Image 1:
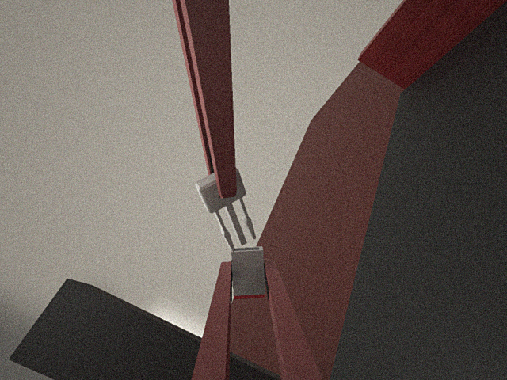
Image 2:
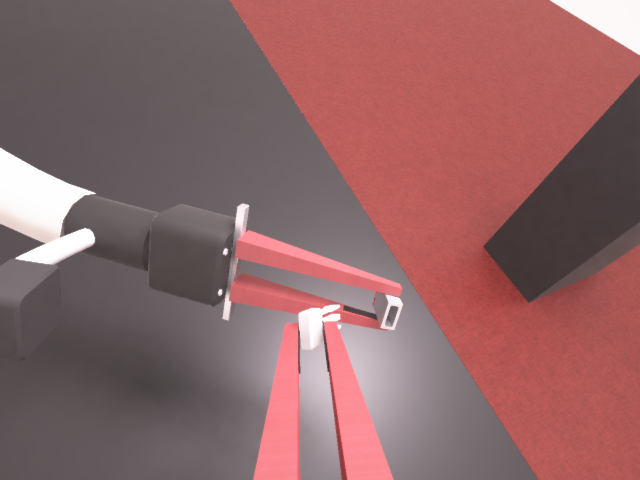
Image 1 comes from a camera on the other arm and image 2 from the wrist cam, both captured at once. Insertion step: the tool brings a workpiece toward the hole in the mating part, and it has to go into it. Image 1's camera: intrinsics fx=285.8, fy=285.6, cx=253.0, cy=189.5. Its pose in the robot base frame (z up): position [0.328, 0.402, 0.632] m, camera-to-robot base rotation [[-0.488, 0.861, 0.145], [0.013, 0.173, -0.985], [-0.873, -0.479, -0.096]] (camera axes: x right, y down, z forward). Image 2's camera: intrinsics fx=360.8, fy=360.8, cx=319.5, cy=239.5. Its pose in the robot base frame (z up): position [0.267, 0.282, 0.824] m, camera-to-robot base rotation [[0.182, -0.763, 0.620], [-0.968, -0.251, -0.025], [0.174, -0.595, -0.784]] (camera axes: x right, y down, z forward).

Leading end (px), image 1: [242, 242]
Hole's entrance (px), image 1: [247, 249]
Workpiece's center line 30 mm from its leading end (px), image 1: [226, 201]
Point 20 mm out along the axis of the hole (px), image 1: [245, 220]
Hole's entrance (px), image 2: [391, 316]
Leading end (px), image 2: [336, 316]
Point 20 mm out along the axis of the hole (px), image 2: [398, 333]
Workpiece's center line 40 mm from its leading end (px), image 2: [309, 329]
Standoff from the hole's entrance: 15 mm
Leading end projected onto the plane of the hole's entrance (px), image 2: [334, 303]
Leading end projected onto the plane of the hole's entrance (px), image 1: [243, 269]
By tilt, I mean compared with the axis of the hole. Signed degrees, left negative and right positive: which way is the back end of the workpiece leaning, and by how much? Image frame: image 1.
-13.3°
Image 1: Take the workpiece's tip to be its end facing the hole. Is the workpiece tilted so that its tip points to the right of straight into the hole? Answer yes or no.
yes
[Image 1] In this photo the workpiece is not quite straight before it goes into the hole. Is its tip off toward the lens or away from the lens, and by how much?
Away from the lens, 32.6°
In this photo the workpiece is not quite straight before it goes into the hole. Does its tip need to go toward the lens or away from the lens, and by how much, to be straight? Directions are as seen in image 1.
Toward the lens, 32.6°
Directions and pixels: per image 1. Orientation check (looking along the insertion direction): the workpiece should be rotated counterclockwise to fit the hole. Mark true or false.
False
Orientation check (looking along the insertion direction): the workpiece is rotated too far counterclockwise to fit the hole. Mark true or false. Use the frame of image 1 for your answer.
True
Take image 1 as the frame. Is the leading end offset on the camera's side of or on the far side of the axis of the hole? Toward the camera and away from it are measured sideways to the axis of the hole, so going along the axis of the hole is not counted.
Camera's side
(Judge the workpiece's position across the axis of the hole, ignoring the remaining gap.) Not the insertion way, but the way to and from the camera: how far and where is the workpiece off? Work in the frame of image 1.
43 mm too close to the camera
